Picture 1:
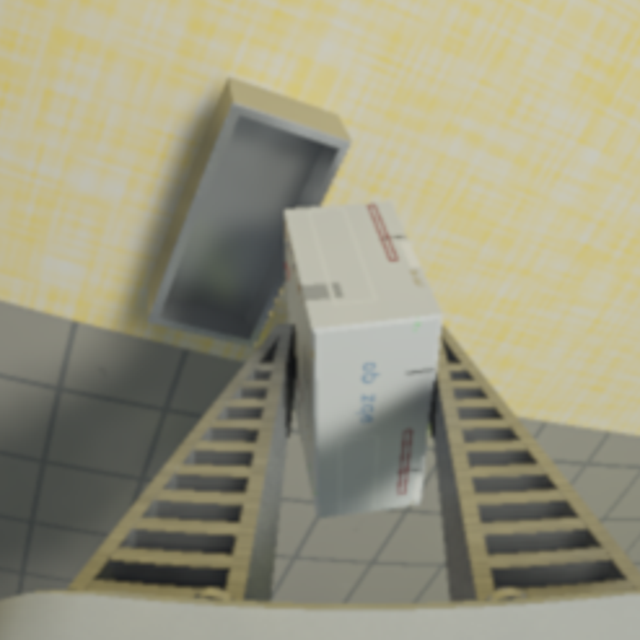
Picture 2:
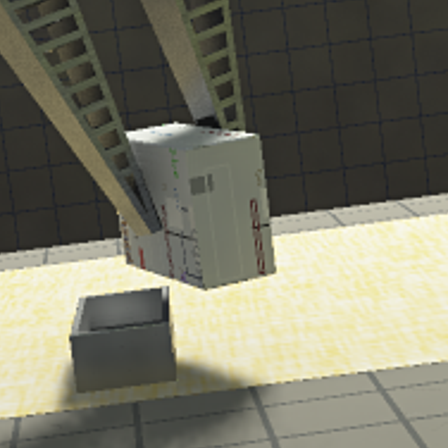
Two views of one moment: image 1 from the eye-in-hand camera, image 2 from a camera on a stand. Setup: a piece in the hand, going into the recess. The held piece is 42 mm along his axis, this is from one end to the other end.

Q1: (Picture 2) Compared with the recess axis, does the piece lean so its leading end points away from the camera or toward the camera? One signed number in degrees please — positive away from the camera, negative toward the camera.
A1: +3
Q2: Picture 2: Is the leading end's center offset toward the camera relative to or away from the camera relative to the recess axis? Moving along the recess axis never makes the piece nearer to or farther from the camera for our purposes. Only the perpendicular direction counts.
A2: Toward
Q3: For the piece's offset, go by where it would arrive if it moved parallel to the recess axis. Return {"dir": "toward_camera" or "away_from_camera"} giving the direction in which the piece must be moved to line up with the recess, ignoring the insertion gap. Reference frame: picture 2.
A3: {"dir": "away_from_camera"}
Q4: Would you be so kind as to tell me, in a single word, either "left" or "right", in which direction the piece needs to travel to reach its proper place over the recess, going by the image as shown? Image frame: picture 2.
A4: left
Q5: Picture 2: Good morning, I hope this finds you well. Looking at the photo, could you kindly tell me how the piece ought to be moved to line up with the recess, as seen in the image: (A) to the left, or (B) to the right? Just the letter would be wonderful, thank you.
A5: A
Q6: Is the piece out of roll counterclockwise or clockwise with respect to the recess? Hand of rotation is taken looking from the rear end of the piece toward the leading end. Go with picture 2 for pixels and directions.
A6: Counterclockwise
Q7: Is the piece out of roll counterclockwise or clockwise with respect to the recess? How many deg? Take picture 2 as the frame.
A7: 24° counterclockwise
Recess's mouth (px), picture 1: (244, 237)
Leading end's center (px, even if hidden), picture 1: (337, 304)
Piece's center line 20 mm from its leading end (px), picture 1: (352, 359)
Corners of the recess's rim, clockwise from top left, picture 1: (239, 114), (340, 148), (249, 340), (158, 318)
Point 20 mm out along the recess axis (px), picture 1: (253, 284)
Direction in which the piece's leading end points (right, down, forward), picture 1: [-0.20, -0.51, 0.84]
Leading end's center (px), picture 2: (198, 269)
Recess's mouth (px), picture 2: (121, 309)
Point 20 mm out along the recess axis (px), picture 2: (112, 245)
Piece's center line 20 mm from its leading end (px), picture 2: (189, 205)
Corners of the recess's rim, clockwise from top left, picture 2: (85, 297), (161, 287), (161, 322), (77, 333)
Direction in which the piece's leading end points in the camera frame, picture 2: [0.13, 0.97, 0.19]
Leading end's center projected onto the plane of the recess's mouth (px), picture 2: (202, 301)
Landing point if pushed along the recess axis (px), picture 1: (329, 281)
